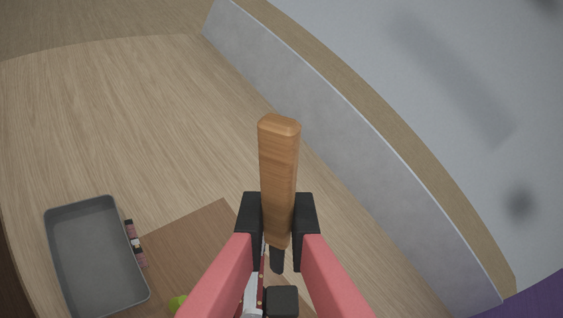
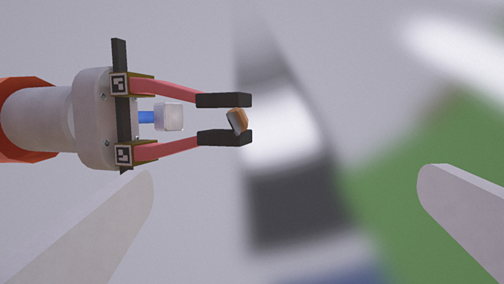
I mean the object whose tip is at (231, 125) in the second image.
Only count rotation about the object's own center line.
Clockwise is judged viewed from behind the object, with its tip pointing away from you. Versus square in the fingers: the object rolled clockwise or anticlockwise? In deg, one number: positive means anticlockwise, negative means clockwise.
-25
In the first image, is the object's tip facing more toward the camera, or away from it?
away
